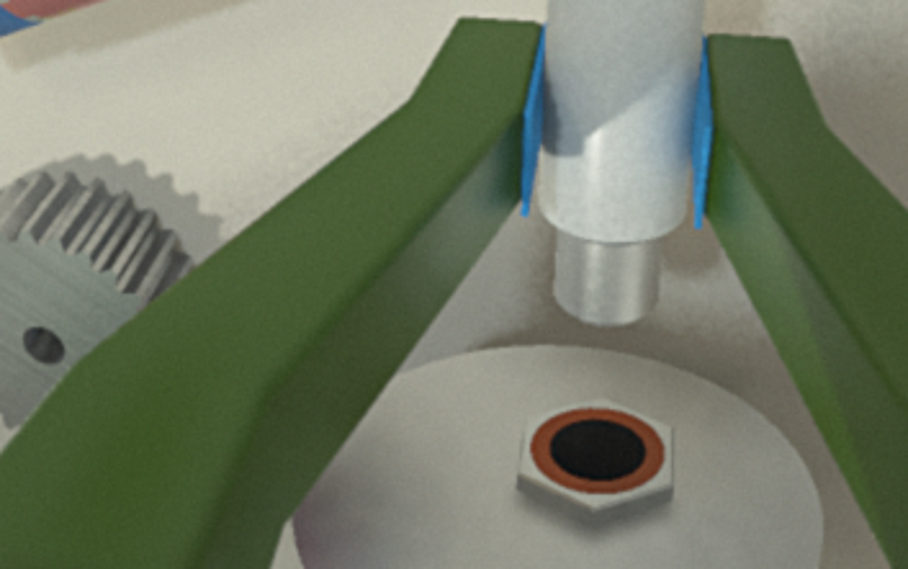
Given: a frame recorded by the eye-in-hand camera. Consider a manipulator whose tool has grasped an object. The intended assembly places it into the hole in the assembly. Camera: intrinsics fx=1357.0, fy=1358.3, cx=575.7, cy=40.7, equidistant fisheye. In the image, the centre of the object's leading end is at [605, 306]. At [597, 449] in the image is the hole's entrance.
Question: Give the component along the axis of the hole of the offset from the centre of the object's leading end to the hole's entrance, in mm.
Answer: 25.7 mm
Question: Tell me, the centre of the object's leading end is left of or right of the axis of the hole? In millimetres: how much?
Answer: Left, 0.3 mm
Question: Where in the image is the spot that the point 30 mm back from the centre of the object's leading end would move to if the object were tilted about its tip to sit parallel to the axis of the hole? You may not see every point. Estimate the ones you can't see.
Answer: [621, 73]
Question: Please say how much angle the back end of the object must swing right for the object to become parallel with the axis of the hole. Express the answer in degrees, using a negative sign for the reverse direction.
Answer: 0
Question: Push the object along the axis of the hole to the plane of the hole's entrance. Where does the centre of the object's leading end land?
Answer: [593, 470]
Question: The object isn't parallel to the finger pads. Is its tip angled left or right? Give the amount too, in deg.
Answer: 0 deg
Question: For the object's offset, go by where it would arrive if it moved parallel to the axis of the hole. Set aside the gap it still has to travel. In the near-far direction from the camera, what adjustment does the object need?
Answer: Move it farther from the camera.
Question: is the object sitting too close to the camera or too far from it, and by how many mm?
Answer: too close to the camera, 4.2 mm
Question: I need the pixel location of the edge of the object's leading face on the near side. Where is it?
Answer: [604, 327]
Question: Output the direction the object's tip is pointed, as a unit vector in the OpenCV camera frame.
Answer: [-0.05, 0.92, 0.40]
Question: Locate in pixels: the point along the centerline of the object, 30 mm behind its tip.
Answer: [621, 73]
